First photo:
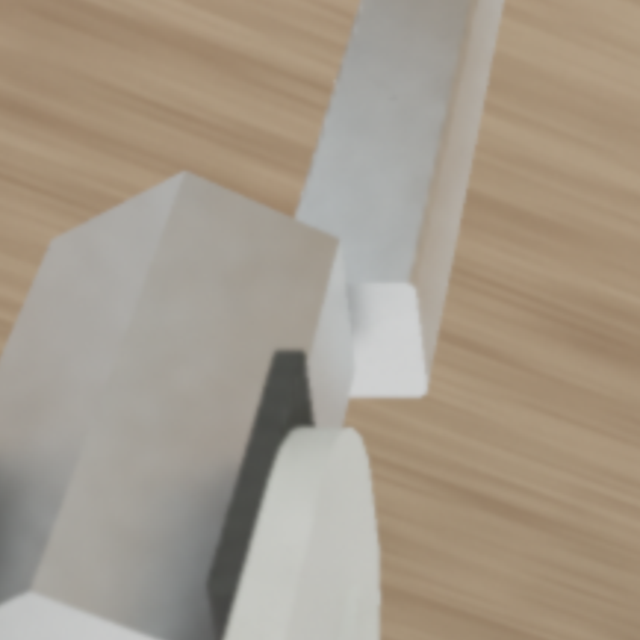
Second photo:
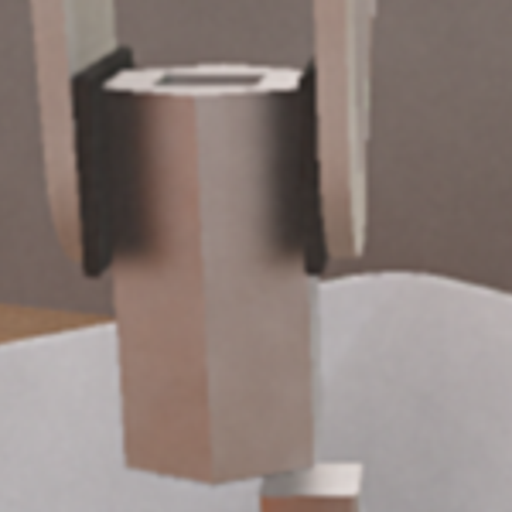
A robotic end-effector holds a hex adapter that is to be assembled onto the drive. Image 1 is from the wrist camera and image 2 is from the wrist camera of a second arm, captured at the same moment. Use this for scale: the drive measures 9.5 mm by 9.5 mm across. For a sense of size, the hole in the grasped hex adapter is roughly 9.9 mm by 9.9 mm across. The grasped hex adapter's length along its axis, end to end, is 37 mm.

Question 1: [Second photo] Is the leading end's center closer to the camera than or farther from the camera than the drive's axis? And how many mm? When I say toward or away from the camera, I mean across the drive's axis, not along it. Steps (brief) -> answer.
The second photo: leading end at (226, 452), drive at (310, 479)
The first photo: leading end at (207, 303), drive at (350, 341)
Let g be the gap along the axis, d the offset away from the second photo's camera, and s the offset to the right in the second photo
s ≈ -8.1 mm
In the second photo it looks 3.0 mm out along the axis: 0.95 g + 0.31 d + 0.01 s = 3.0
In the first photo it looks -0.4 mm out along the axis: 0.63 g - 0.71 d - 0.3 s = -0.4
Solving: g = 1.5 mm, d = 5.3 mm
So: farther, 5.3 mm

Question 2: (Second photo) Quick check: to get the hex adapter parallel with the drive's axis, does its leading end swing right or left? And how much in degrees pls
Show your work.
Leading end at (226, 452)
30 mm back along its center line: (213, 154)
If it were straight, that would be at (211, 153)
The difference has a component of 1.9 px right
At about 10.6 px/mm, that's 1.9 / 10.6 = 0.2 mm
Its tail end leans asin(0.2 / 30) = 0° that way
So: 0°

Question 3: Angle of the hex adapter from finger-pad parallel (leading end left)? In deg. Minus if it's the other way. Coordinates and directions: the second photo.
0

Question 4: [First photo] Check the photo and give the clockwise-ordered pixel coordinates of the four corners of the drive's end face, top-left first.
(270, 284), (414, 283), (427, 396), (287, 397)

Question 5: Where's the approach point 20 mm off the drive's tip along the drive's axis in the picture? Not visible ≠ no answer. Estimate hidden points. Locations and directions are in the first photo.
(297, 551)

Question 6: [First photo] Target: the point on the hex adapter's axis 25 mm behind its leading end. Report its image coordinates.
(118, 576)

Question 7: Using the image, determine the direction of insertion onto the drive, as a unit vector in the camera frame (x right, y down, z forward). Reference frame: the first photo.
[0.00, -0.51, 0.86]

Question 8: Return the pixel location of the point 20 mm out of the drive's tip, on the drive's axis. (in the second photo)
(303, 280)

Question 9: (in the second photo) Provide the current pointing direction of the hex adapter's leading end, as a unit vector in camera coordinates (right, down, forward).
[0.00, 0.96, 0.28]

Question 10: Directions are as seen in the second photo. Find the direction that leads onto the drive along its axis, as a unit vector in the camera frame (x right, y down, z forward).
[0.00, 0.96, 0.27]

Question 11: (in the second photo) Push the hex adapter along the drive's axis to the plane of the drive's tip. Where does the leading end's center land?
(227, 467)

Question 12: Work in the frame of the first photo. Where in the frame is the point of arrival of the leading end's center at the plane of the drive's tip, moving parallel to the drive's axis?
(212, 289)

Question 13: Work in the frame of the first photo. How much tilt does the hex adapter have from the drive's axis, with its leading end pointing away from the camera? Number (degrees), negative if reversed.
0

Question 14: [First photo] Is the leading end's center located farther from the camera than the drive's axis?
no

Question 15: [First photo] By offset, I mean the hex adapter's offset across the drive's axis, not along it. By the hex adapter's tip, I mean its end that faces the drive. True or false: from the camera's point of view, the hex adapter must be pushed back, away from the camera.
True
